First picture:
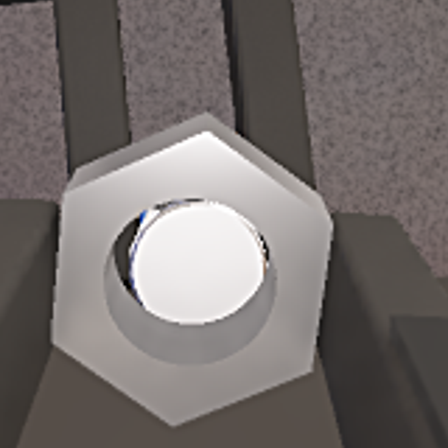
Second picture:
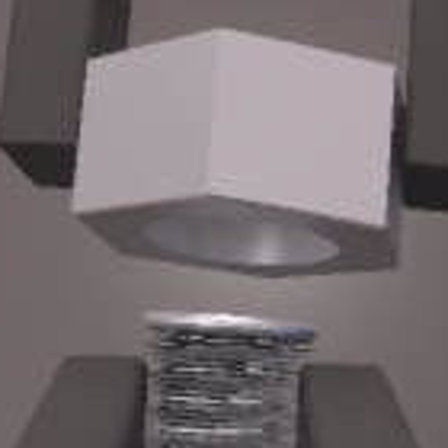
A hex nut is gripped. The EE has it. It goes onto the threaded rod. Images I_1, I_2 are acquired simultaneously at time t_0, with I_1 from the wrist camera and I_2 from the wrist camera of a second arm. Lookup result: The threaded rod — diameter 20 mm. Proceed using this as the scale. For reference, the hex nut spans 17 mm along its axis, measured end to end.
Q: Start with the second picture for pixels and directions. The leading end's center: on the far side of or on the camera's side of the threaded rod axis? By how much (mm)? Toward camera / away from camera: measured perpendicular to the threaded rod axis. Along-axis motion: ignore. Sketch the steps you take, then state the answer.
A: Leading end at x=241, y=242, threaded rod at x=230, y=319
Gap along the axis ≈ 8.1 mm
Pushed straight on, it lands at x=235, y=318
Its miss has a component of 1.6 px towards the camera
Scale that way ≈ 0.4 px/mm
Offset = 1.6 / 0.4 = 4.0 mm
=> camera's side, 4.0 mm
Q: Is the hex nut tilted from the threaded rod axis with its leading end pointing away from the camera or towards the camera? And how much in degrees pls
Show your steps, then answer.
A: Leading end at x=241, y=242
10 mm back along its center line: x=248, y=152
If it were straight, that would be at x=247, y=149
The difference has a component of 1.9 px away from the camera
At about 1.49 px/mm, that's 1.9 / 1.49 = 1.3 mm
Its rear end leans asin(1.3 / 10) = 7° that way, so its leading end points towards the camera
=> towards, 7°
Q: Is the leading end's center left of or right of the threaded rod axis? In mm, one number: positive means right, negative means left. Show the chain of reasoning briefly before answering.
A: Leading end at x=241, y=242, threaded rod at x=230, y=319
Gap along the axis ≈ 8.1 mm
Pushed straight on, it lands at x=235, y=318
Its miss has a component of 5.1 px right
Scale that way ≈ 9.34 px/mm
Offset = 5.1 / 9.34 = 0.5 mm
=> 0.5
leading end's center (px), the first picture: x=191, y=249
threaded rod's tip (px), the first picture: x=198, y=270
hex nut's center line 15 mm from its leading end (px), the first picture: x=190, y=279
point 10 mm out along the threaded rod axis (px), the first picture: x=198, y=281
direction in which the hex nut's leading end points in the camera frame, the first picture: [0.10, -0.31, 0.94]
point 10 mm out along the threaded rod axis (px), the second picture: x=236, y=228
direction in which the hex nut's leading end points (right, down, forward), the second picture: [-0.10, 0.99, -0.02]
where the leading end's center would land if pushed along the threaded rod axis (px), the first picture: x=191, y=242
